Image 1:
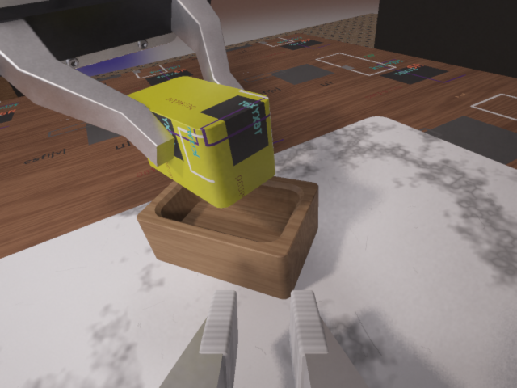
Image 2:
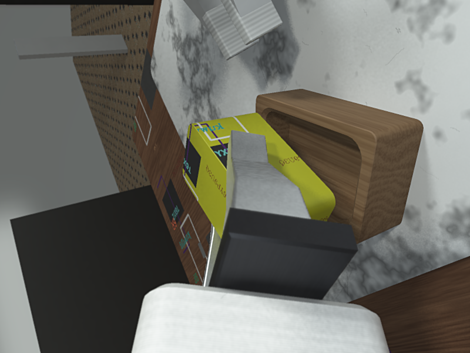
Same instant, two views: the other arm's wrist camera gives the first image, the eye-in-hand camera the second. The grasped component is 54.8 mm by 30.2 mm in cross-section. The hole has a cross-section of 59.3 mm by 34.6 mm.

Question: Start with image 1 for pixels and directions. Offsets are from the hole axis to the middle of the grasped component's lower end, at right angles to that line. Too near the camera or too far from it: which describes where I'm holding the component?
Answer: Too far from it.
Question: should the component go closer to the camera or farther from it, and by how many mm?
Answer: closer to the camera, 4.3 mm
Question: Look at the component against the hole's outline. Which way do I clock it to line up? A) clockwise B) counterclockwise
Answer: B
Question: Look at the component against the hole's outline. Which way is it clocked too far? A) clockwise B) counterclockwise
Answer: A
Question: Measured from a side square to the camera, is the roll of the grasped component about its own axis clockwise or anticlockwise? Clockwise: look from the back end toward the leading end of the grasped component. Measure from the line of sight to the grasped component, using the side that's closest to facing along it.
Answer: anticlockwise
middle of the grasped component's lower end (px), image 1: [209, 167]
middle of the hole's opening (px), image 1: [228, 200]
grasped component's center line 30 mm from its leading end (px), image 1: [191, 98]
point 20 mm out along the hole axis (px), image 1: [220, 162]
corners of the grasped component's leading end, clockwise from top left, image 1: [146, 163], [199, 136], [280, 172], [222, 211]
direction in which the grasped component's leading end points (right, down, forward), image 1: [0.10, 0.77, 0.63]
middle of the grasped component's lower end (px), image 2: [280, 177]
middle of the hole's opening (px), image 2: [300, 162]
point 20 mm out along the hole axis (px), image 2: [264, 172]
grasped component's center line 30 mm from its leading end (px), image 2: [216, 195]
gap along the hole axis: 16.4 mm
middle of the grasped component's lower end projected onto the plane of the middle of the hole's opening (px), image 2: [310, 168]
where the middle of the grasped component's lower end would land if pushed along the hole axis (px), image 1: [216, 197]
